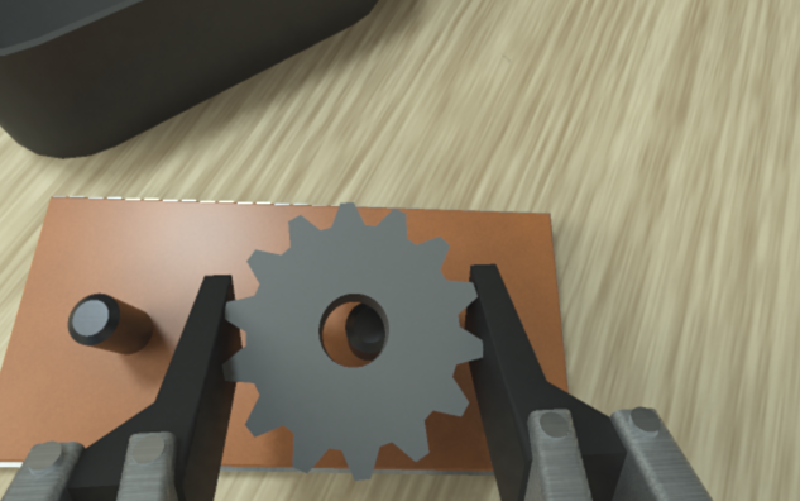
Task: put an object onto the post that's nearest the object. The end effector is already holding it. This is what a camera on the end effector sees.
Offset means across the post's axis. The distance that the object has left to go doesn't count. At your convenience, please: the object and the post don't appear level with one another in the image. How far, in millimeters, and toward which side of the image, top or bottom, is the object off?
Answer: Toward the bottom, 2.5 mm

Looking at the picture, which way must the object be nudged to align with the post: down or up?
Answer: Up

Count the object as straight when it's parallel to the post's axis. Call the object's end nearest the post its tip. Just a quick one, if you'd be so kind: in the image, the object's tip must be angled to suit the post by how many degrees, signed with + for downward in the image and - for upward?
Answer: +3°

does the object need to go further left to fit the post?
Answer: no

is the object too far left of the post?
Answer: yes
